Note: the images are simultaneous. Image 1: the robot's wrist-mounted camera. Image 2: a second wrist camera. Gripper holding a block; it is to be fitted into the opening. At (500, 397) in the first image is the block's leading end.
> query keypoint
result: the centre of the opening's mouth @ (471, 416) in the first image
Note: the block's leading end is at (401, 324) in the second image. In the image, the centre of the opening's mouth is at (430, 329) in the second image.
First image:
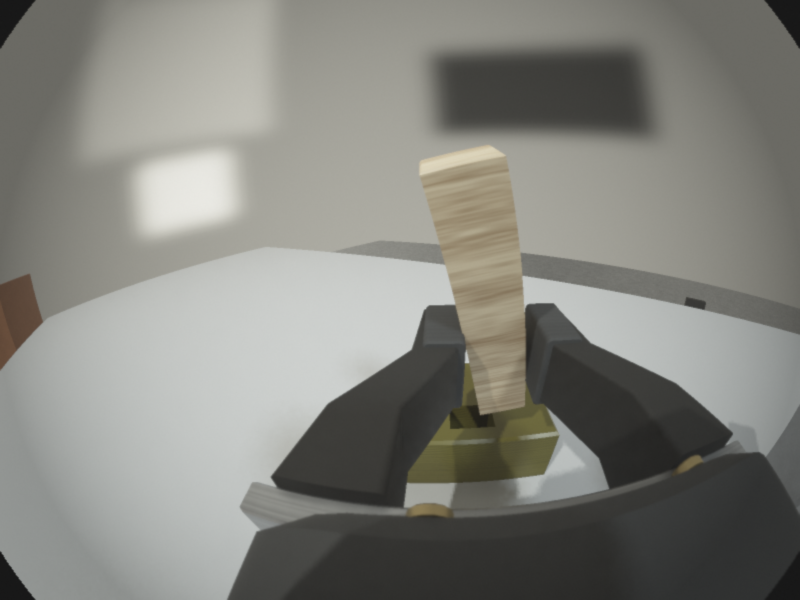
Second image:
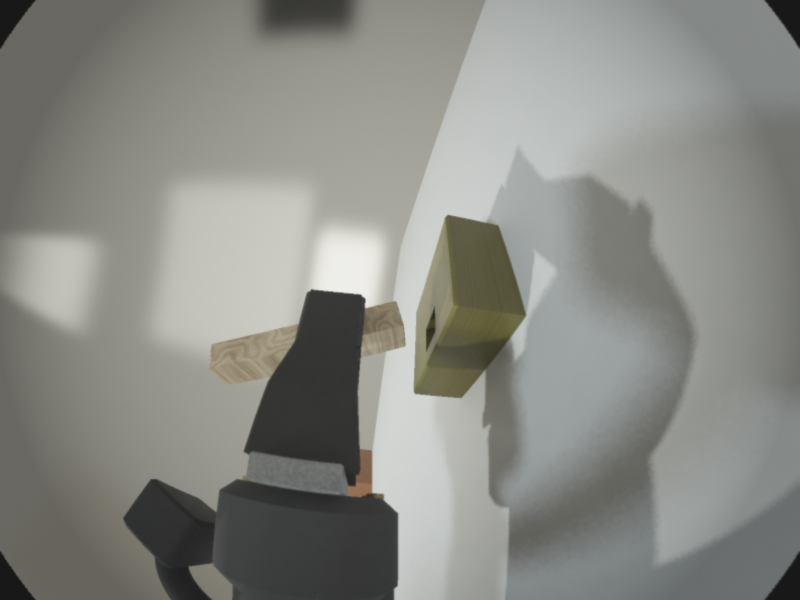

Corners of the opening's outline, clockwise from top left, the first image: (448, 406), (490, 404), (495, 426), (450, 429)
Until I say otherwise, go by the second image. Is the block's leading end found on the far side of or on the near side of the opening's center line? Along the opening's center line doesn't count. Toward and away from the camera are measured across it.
Near side
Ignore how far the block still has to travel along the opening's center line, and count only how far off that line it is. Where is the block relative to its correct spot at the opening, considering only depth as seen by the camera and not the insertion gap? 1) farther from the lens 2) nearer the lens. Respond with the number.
2
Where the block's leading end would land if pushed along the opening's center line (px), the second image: (435, 328)
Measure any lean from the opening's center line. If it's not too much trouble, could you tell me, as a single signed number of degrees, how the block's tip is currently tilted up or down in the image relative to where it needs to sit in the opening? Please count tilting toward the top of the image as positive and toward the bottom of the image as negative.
+22°
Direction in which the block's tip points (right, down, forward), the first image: [0.30, 0.77, 0.57]
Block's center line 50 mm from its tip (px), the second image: (283, 351)
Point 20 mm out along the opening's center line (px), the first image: (474, 376)
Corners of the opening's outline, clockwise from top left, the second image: (435, 305), (435, 331), (425, 353), (426, 328)
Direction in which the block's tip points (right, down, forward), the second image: [0.97, -0.23, 0.10]
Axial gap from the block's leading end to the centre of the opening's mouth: 14.2 mm
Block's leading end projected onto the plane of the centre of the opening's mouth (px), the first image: (495, 425)
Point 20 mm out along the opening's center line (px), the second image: (385, 323)
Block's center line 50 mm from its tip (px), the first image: (486, 288)
